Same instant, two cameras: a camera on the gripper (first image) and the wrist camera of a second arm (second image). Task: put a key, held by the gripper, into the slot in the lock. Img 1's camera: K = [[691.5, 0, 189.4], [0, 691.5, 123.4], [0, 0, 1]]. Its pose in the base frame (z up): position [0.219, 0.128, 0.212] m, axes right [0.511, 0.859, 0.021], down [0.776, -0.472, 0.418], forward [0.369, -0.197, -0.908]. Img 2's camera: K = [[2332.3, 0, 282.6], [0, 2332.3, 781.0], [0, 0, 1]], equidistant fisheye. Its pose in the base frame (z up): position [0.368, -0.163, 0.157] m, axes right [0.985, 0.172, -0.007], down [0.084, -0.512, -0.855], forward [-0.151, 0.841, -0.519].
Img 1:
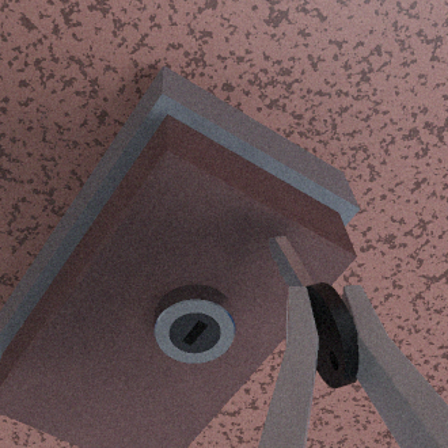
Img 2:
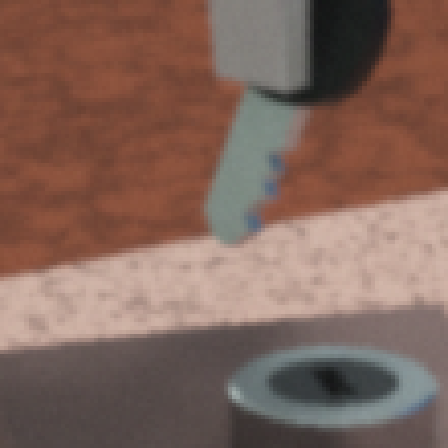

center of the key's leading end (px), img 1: [274, 240]
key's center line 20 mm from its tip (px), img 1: [309, 302]
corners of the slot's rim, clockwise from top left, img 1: [198, 320], [208, 325], [191, 346], [181, 341]
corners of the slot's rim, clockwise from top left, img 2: [307, 369], [335, 366], [360, 394], [331, 397]
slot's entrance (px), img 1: [195, 333]
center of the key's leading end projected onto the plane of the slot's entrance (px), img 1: [271, 231]
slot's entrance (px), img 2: [333, 381]

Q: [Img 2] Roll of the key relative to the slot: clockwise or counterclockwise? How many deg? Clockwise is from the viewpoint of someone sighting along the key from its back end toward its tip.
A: 33.8 degrees counterclockwise
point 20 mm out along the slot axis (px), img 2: [333, 202]
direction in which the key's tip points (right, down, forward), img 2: [-0.33, 0.85, 0.41]
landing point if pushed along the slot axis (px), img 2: [228, 274]
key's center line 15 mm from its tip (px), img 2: [268, 127]
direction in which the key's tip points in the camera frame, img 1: [-0.31, -0.56, 0.77]

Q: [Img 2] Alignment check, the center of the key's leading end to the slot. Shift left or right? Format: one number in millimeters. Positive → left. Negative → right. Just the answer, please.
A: -11.8

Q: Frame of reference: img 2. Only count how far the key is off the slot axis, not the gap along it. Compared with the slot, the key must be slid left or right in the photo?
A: Right

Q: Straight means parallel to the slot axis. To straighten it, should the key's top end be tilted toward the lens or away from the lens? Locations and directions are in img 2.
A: Toward the lens, 5.5 degrees.
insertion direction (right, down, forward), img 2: [0.01, 0.85, 0.52]

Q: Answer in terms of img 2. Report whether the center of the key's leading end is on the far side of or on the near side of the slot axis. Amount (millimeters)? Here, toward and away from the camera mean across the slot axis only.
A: 35.8 mm to the far side

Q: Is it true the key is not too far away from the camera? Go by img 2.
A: No

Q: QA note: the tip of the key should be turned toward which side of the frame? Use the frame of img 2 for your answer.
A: Right

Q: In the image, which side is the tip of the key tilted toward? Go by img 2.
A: Left
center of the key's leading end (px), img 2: [227, 243]

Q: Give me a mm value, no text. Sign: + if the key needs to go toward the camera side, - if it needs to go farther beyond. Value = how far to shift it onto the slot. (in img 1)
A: -29.7

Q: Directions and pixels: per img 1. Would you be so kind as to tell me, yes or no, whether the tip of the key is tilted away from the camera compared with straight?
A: No

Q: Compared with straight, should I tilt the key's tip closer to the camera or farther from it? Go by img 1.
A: Farther from the camera.
